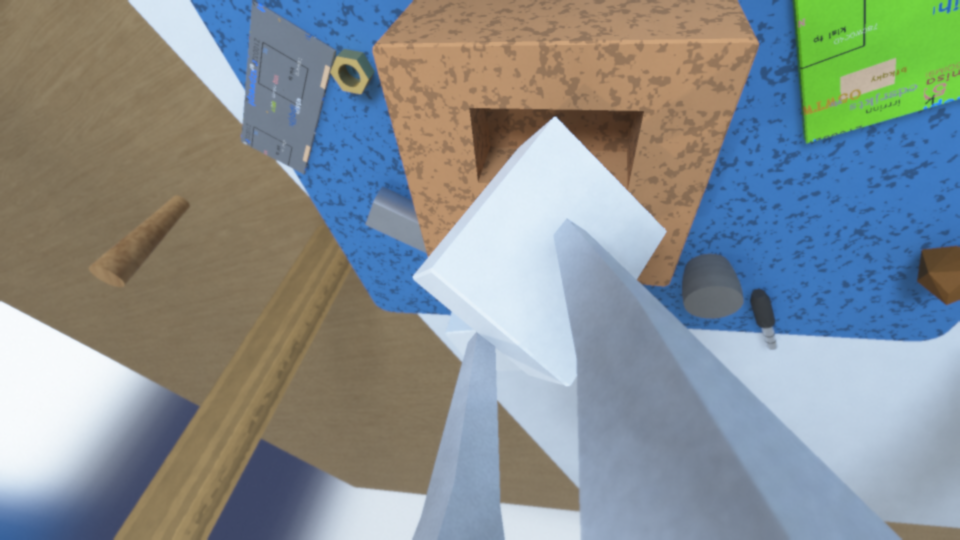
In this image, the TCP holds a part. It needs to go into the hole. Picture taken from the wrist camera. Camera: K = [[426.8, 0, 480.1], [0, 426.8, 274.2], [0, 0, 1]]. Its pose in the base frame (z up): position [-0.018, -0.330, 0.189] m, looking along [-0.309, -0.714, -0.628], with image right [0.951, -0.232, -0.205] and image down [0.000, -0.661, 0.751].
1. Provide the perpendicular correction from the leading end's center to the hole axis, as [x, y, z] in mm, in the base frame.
[-14.1, 3.2, 0.0]
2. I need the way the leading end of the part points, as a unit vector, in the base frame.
[0.46, 0.16, -0.87]
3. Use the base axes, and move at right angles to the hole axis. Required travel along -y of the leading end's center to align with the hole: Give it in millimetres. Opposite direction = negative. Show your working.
Move right ≈ -14.4 mm, along [0.98, -0.18, 0.00]
Move to the far side ≈ -0.6 mm, along [-0.18, -0.98, 0.00]
y: -14.4 × -0.18 + -0.6 × -0.98 = 3.2 mm
Final answer: -3.2
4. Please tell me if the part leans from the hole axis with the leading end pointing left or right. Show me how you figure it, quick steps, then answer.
Leading end at (590, 186)
50 mm back along its center line: (503, 306)
If it were straight, that would be at (582, 309)
The difference has a component of 79.4 px left
At about 3.72 px/mm, that's 79.4 / 3.72 = 21.3 mm
Its back end leans asin(21.3 / 50) = 25° that way, so its leading end points right
Final answer: right
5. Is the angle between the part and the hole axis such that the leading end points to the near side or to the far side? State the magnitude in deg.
near side, 16°
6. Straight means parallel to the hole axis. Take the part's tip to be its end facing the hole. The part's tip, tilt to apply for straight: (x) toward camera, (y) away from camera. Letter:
y
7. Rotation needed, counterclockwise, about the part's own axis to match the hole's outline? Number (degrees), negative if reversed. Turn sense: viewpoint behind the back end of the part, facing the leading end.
38
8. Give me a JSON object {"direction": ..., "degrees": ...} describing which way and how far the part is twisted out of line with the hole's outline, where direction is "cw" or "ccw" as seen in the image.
{"direction": "cw", "degrees": 38}
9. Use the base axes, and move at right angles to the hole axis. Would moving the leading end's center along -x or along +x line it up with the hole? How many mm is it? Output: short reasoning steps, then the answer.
Move right ≈ -14.4 mm, along [0.98, -0.18, 0.00]
Move to the far side ≈ -0.6 mm, along [-0.18, -0.98, 0.00]
x: -14.4 × 0.98 + -0.6 × -0.18 = -14.0 mm
Final answer: -x, 14.0 mm
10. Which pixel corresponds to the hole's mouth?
(551, 150)
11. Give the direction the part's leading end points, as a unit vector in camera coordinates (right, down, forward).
[0.58, -0.76, 0.29]
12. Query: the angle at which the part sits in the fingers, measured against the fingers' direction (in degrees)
50°
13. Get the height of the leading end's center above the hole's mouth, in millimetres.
17.5 mm
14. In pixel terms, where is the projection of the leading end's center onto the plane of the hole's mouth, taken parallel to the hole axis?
(592, 155)
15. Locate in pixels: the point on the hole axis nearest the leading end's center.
(546, 181)
